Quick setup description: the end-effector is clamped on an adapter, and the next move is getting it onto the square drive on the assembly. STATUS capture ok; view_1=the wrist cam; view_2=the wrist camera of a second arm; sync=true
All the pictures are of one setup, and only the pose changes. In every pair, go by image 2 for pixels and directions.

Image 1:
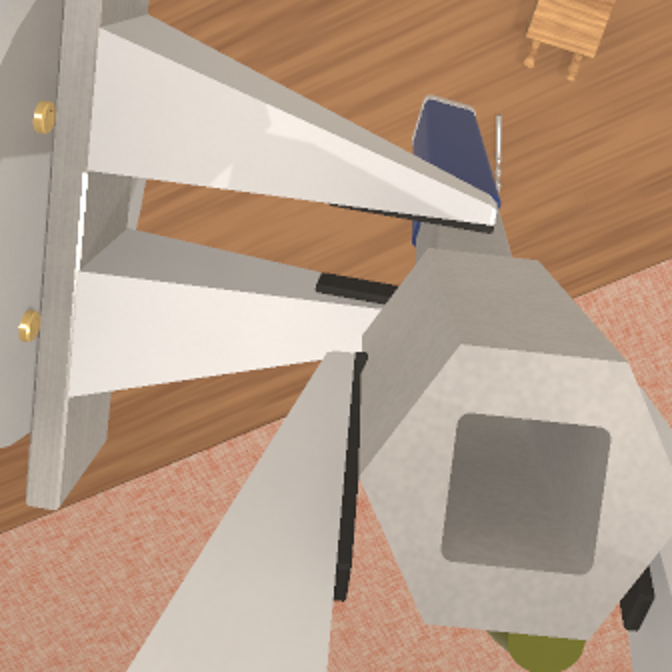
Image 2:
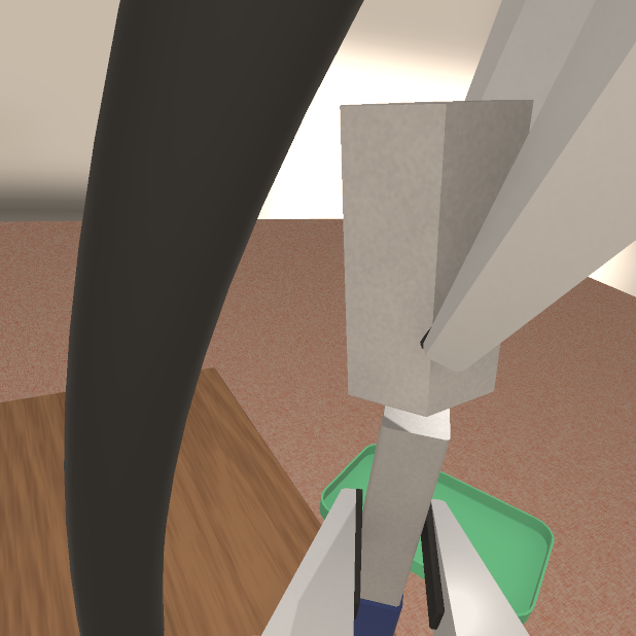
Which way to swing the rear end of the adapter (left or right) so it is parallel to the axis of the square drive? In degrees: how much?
Right, 9 deg
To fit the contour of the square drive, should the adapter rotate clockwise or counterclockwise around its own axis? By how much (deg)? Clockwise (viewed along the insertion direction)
Clockwise, 9 deg
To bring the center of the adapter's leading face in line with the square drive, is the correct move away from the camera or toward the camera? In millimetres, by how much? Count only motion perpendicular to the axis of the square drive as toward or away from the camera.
Away, 1.4 mm
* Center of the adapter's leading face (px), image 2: (415, 374)
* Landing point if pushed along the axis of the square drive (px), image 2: (405, 415)
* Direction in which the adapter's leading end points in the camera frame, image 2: [0.03, 0.88, 0.48]

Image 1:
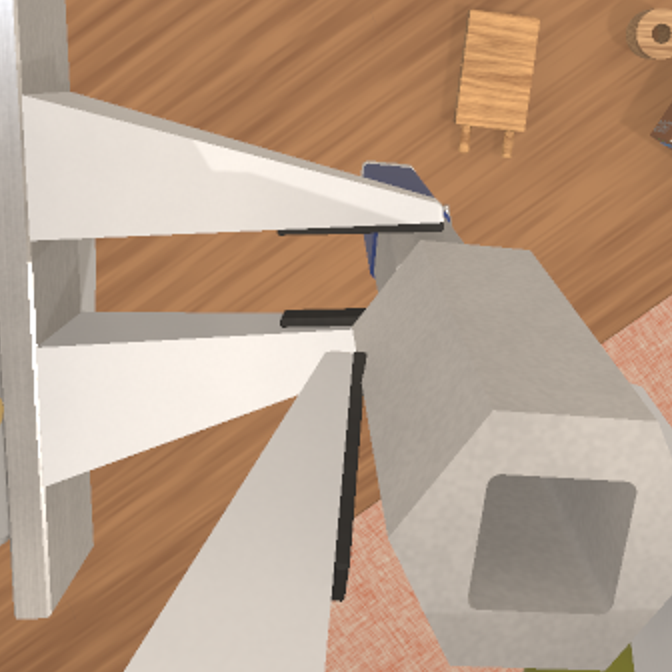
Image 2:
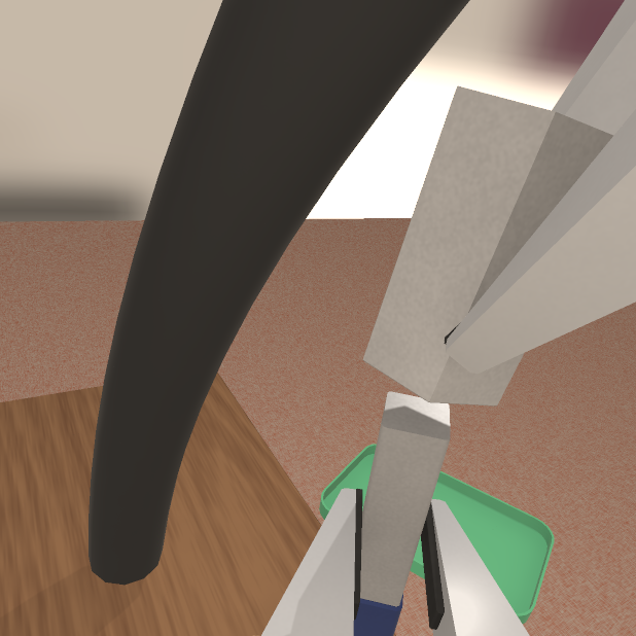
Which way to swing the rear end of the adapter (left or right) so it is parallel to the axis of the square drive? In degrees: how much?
Left, 8 deg
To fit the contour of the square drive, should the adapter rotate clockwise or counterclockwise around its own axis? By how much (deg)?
Counterclockwise, 1 deg
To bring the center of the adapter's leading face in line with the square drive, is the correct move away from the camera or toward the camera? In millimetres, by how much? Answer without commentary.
Toward, 2.0 mm
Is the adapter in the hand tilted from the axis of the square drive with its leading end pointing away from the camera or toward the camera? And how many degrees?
Toward, 5 deg
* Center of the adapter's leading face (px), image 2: (429, 367)
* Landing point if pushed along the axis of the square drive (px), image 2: (419, 409)
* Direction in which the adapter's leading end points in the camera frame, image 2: [-0.28, 0.85, 0.45]

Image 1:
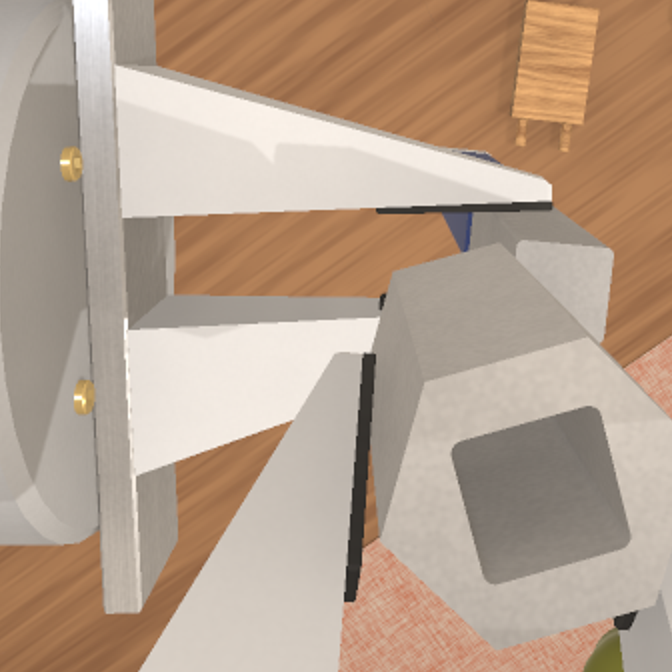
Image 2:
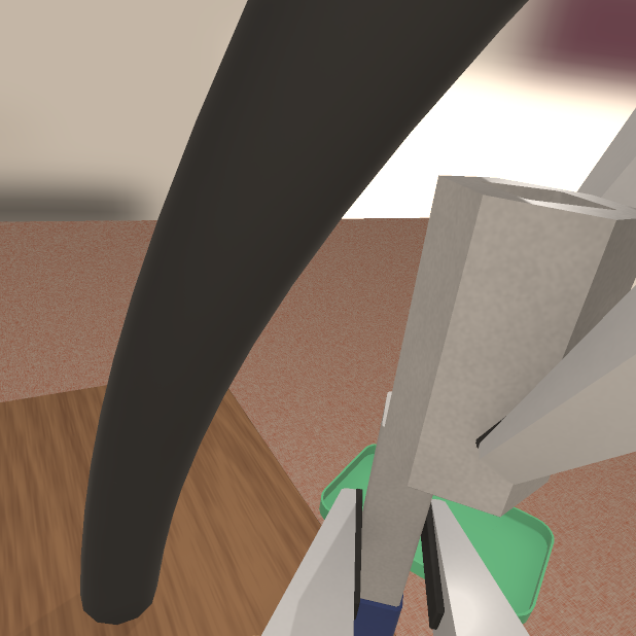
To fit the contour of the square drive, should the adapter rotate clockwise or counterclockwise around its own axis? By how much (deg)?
Clockwise, 20 deg
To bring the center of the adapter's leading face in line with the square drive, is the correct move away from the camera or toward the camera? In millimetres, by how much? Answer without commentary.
Away, 9.6 mm
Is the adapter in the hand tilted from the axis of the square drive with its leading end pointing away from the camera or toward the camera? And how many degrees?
Toward, 2 deg
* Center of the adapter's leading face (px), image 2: (462, 457)
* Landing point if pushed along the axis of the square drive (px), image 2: (461, 459)
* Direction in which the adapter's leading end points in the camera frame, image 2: [-0.14, 0.87, 0.47]

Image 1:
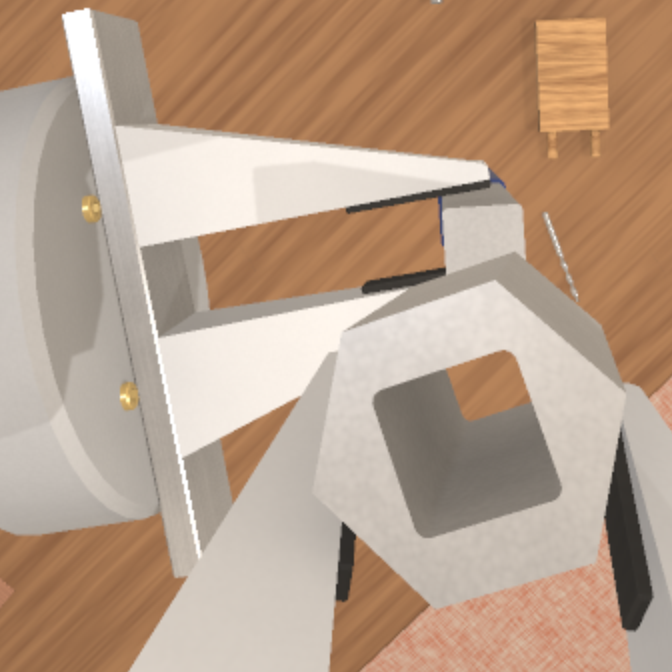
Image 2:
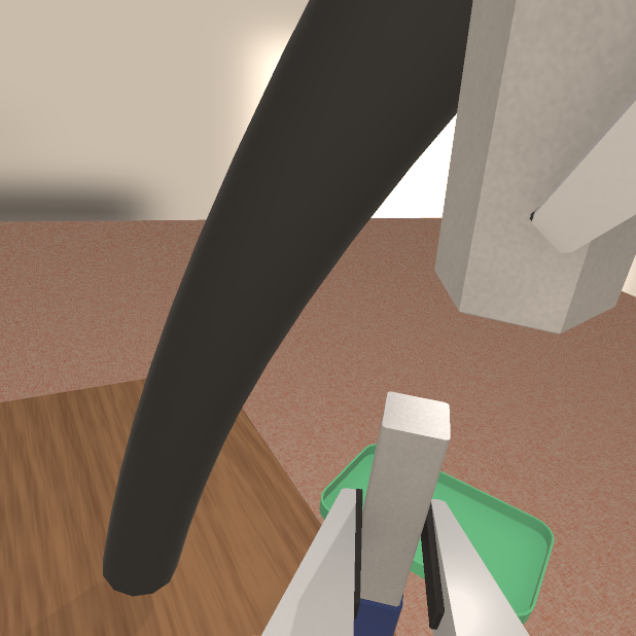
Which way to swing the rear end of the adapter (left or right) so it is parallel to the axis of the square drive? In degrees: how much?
Right, 4 deg
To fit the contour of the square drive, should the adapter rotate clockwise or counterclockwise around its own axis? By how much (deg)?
Clockwise, 16 deg
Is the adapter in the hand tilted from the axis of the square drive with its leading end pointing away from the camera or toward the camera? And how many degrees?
Away, 7 deg
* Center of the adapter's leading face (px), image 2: (519, 289)
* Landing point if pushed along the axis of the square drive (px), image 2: (473, 427)
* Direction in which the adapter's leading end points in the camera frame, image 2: [-0.03, 0.81, 0.59]

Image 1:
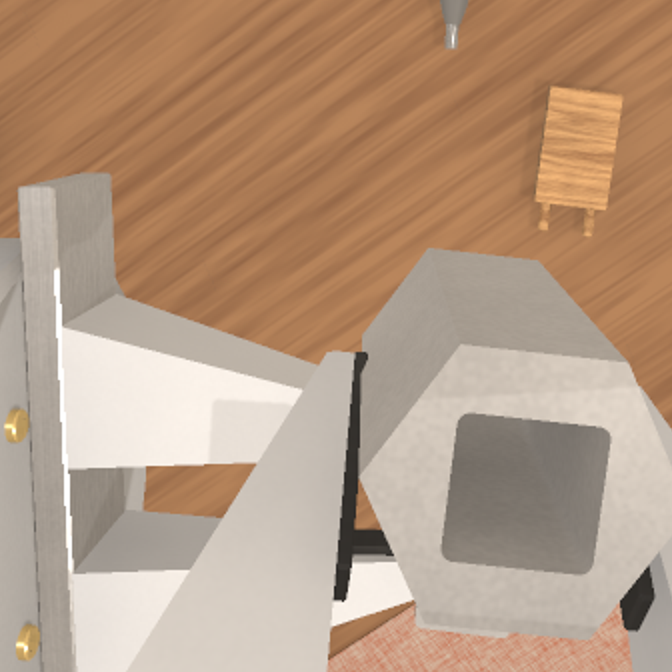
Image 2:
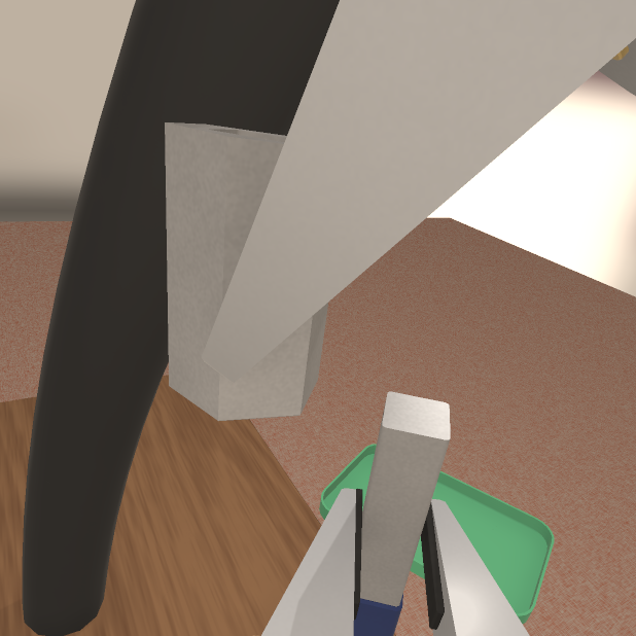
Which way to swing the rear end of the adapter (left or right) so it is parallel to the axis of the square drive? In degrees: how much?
Left, 1 deg
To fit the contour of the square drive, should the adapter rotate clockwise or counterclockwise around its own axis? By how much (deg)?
Counterclockwise, 1 deg
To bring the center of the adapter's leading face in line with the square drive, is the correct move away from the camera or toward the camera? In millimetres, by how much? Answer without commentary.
Toward, 0.4 mm
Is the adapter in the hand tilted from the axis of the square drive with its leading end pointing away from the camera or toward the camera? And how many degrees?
Toward, 4 deg
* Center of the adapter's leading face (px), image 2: (247, 384)
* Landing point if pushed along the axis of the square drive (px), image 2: (247, 388)
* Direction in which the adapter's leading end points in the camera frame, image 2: [-0.14, 0.88, 0.45]

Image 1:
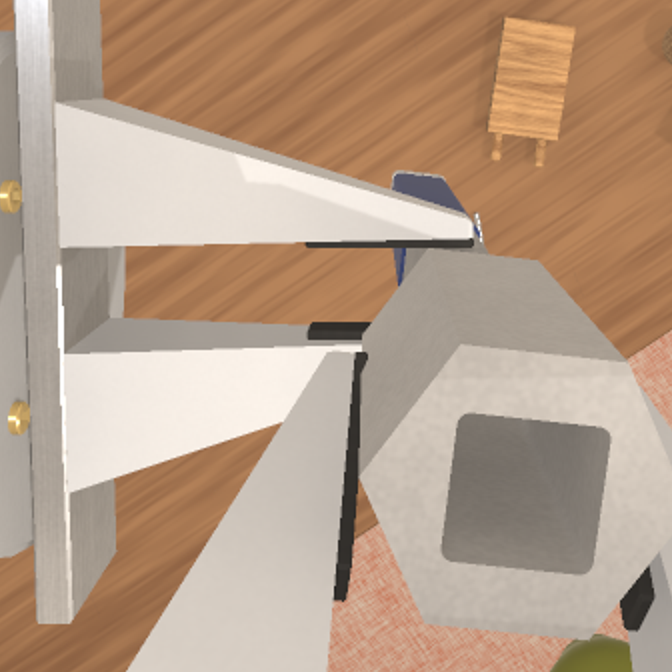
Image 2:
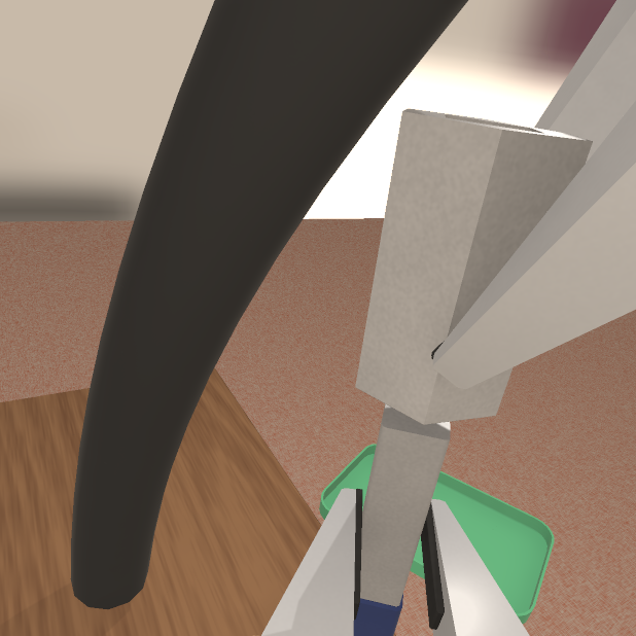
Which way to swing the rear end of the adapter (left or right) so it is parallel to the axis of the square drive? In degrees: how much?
0 deg
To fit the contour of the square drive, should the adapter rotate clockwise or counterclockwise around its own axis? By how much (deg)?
0 deg
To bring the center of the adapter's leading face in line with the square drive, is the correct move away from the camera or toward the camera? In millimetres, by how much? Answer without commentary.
0.0 mm
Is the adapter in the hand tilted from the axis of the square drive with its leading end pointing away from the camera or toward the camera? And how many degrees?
0 deg
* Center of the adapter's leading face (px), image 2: (425, 381)
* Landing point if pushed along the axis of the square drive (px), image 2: (417, 414)
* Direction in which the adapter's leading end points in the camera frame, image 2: [-0.13, 0.85, 0.50]
